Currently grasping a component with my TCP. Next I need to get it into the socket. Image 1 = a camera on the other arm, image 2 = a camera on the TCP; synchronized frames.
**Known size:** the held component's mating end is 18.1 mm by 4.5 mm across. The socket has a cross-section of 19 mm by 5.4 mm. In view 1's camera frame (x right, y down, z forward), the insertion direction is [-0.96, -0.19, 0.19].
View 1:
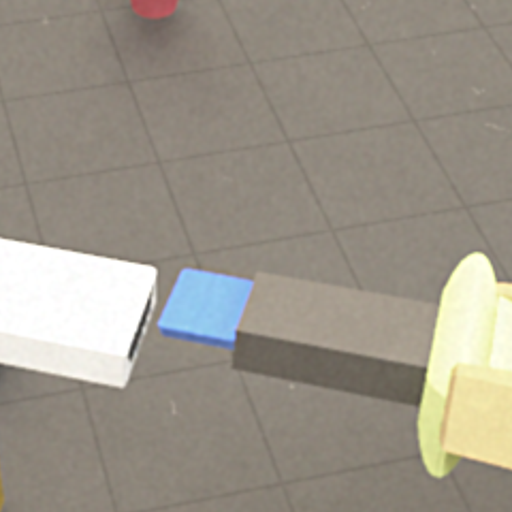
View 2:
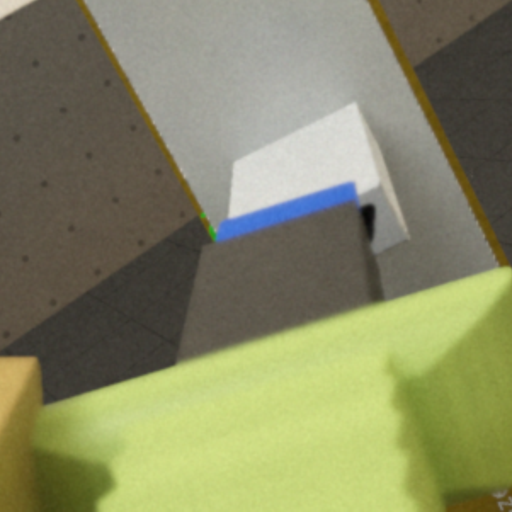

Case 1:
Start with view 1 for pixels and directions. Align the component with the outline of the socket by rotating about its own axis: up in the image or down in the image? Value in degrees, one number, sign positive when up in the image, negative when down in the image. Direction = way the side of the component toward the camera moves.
-9

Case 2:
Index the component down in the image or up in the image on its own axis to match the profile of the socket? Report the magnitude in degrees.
down, 9°

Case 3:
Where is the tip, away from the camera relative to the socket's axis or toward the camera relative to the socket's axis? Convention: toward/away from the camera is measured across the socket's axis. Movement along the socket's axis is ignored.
toward

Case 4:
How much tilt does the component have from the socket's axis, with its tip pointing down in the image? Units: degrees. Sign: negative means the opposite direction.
0

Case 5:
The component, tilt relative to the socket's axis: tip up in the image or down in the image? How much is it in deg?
0°

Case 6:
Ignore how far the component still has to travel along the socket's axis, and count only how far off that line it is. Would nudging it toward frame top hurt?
Yes

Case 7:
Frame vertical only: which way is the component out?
Toward the top

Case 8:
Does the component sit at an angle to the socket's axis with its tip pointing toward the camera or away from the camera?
away

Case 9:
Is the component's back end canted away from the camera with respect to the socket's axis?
no
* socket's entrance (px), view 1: (140,327)
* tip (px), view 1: (171,305)
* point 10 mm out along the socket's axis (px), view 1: (191,337)
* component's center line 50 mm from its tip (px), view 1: (441,357)
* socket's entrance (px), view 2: (317,248)
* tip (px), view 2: (292,215)
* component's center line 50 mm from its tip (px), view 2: (288,423)
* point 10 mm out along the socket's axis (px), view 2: (321,279)
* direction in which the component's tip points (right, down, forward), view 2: [0.01, -0.25, 0.97]
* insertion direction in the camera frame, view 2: [-0.02, -0.26, 0.97]
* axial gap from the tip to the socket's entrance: 5.9 mm
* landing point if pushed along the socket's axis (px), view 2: (291,199)
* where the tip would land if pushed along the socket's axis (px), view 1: (140,299)
